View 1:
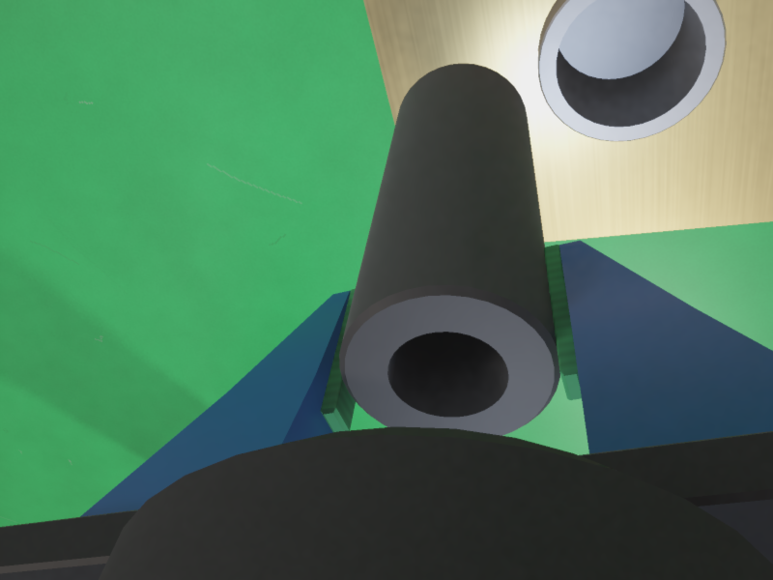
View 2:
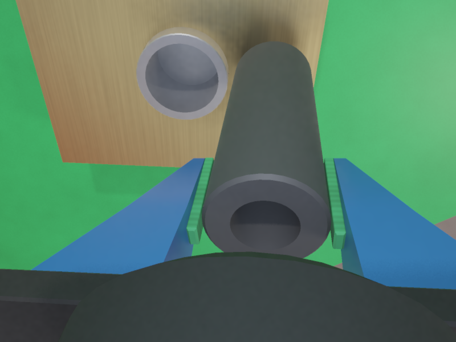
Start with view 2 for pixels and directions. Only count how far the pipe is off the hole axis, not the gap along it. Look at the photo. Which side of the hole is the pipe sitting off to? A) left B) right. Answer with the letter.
B

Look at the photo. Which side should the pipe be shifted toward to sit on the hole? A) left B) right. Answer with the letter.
A

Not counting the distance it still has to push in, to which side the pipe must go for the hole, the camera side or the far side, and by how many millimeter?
To the far side, 8.0 mm.

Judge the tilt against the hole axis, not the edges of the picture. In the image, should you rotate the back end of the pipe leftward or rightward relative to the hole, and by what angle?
Rightward, 4°

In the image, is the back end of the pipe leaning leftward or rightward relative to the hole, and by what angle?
Leftward, 4°
